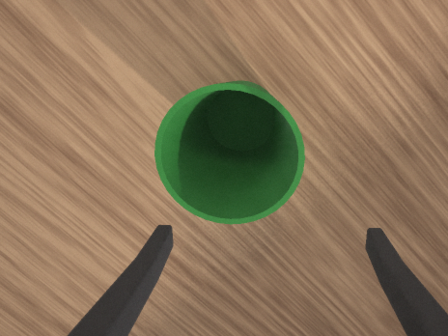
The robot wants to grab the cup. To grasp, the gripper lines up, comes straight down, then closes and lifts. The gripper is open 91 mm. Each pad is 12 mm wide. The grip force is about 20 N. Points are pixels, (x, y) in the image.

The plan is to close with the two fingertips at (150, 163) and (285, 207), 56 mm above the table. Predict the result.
It slips out as the fingers close.
